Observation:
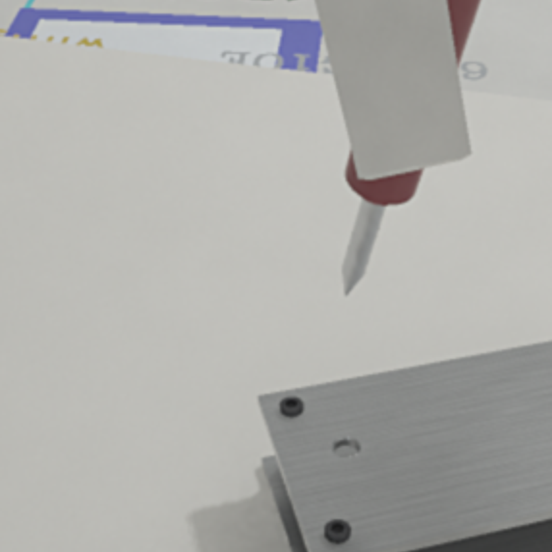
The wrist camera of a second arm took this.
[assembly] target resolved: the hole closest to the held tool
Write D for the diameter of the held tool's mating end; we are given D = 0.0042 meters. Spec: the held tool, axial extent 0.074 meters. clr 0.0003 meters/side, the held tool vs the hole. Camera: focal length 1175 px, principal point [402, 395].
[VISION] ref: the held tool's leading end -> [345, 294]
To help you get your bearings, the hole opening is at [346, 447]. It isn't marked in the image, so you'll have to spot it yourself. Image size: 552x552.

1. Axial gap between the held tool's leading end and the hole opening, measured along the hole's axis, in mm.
31 mm
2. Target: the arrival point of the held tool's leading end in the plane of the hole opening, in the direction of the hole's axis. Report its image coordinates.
[345, 422]
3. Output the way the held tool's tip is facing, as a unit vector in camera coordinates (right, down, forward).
[-0.24, 0.61, 0.76]
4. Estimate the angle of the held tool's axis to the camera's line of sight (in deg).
45°
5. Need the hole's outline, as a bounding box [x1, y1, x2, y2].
[333, 438, 358, 456]
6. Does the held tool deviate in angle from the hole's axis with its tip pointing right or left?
left
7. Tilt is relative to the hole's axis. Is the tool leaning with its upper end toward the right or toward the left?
Its upper end is leaning toward the right.
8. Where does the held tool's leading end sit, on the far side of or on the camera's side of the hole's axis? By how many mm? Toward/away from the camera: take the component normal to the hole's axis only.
far side, 6 mm
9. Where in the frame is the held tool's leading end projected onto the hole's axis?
[346, 318]
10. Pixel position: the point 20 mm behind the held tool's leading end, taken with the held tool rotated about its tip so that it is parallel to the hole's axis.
[346, 196]
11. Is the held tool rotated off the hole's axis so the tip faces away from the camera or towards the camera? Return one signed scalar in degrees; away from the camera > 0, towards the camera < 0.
9
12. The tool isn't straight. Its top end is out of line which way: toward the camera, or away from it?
toward
